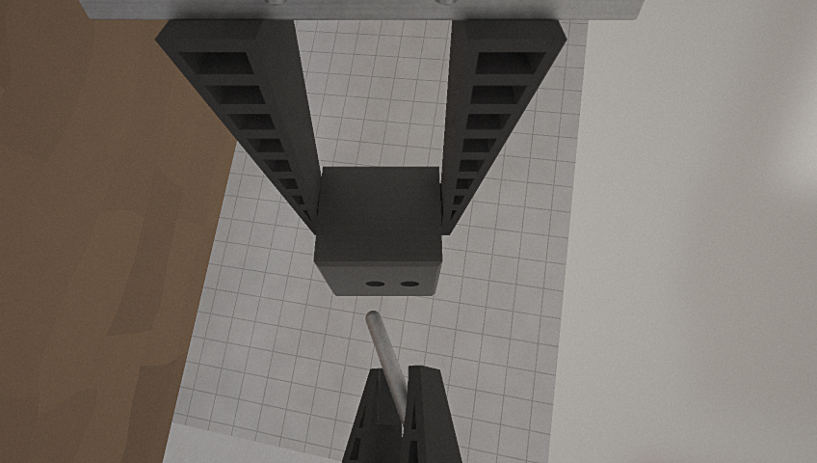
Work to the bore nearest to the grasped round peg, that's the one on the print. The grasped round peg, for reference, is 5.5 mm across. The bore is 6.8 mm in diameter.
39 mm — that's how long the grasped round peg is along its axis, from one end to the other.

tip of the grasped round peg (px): (370, 311)
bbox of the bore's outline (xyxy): [365, 281, 384, 286]
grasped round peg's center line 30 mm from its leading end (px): (402, 397)
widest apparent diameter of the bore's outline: 19 px
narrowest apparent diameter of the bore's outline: 5 px
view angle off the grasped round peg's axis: 67°
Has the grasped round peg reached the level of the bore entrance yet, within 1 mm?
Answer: no
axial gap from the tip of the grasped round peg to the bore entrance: 1.0 cm
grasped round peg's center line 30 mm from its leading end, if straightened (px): (367, 406)
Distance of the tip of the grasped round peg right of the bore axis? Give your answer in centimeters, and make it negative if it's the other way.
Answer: -0.1
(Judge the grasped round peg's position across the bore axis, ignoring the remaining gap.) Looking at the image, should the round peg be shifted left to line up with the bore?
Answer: No
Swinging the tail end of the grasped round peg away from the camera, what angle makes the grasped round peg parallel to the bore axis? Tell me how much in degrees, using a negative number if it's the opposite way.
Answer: 12
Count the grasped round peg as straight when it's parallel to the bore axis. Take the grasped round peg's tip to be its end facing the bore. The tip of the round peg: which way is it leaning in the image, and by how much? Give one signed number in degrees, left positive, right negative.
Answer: 21°
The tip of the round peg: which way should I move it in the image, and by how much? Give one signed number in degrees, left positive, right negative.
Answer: -21°
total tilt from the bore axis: 24°
